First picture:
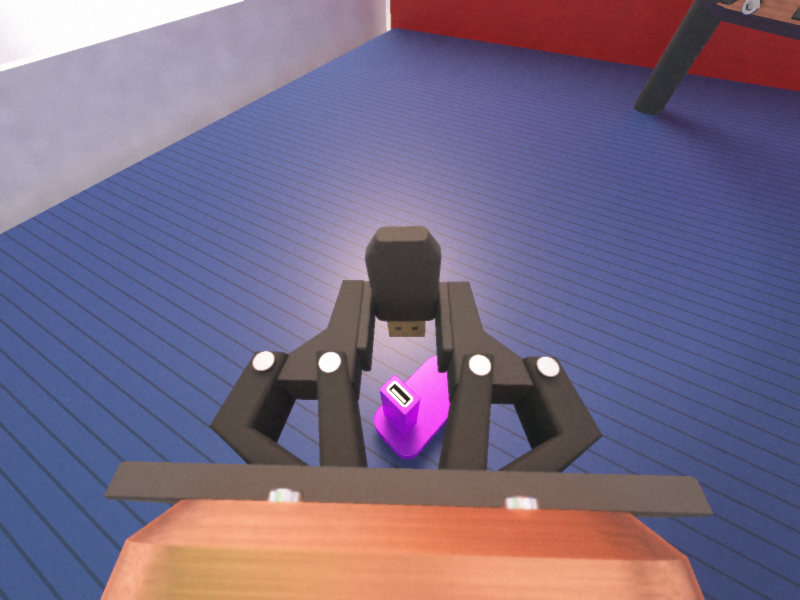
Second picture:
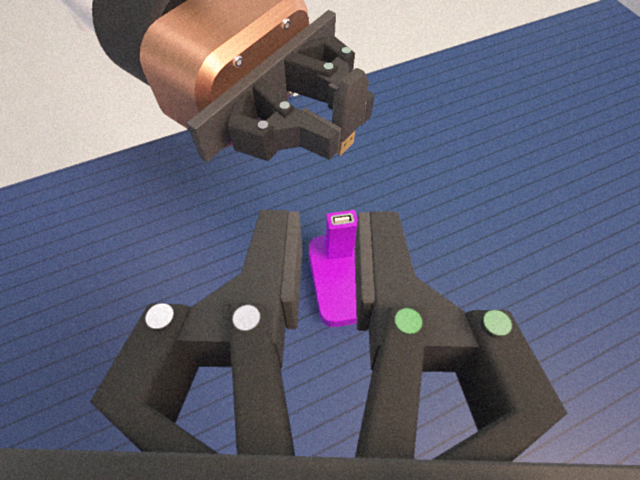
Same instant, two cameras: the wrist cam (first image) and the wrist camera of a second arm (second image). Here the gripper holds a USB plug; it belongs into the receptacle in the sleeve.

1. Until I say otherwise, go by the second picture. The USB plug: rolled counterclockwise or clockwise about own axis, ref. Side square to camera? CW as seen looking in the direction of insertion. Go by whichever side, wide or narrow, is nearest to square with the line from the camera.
Clockwise
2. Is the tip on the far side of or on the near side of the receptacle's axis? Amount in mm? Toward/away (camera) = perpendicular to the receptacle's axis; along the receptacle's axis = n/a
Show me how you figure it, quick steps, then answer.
The second picture: tip at (343, 147), receptacle at (342, 219)
The first picture: tip at (407, 331), receptacle at (399, 394)
Let g be the gap along the axis, d the offset away from the second picture's camera, and s the offset to the right in the second picture
s ≈ -4.0 mm
In the second picture it looks 36.5 mm out along the axis: 0.52 g + 0.85 d + 0.01 s = 36.5
In the first picture it looks 20.2 mm out along the axis: 0.32 g - 0.45 d + 0.84 s = 20.2
Solving: g = 72.1 mm, d = -1.1 mm
=> Near side, 1.1 mm
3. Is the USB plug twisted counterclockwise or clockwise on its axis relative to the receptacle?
Counterclockwise
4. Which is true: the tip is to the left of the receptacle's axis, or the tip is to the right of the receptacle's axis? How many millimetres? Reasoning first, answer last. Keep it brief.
Tip at (343, 147), receptacle at (342, 219)
Gap along the axis ≈ 71.9 mm
Pushed straight in, it lands at (336, 220)
Its miss has a component of 5.9 px left
Scale that way ≈ 1.5 px/mm
Offset = 5.9 / 1.5 = 3.9 mm
=> Left, 3.9 mm
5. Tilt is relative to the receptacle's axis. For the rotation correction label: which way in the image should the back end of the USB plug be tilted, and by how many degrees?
Left, 2°
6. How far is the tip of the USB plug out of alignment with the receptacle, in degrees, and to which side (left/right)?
2 degrees, left
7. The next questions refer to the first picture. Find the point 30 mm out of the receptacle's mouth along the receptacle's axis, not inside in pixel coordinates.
(399, 371)
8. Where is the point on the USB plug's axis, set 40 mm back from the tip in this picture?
(402, 243)
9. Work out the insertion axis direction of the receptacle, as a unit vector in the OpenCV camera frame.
[0.01, 0.58, 0.81]
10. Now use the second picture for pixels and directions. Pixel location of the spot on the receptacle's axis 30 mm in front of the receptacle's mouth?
(345, 193)
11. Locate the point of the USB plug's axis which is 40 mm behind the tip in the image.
(352, 81)
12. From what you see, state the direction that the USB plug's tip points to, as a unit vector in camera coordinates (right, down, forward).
[-0.05, 0.50, 0.87]
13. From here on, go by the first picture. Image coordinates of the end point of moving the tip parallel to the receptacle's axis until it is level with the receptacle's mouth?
(405, 399)
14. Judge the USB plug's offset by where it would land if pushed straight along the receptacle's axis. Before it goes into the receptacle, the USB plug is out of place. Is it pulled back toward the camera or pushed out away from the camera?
Pulled back
